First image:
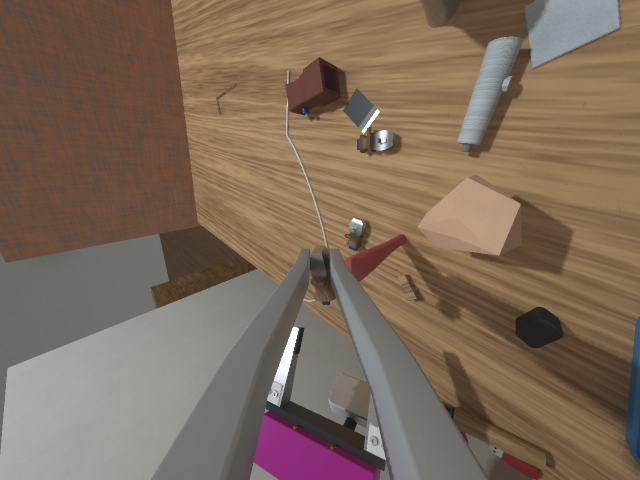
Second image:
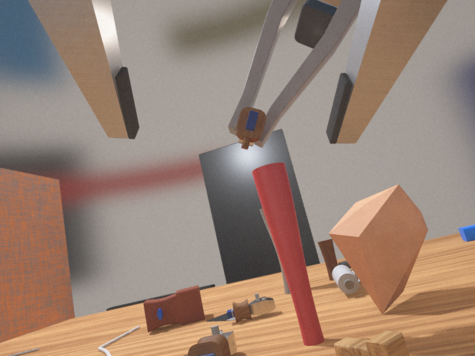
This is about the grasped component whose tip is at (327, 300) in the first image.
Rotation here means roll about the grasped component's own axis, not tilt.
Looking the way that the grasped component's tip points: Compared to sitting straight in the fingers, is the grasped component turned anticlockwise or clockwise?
clockwise
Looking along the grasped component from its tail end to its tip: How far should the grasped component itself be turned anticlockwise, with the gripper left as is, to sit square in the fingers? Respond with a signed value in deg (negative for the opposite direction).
+13
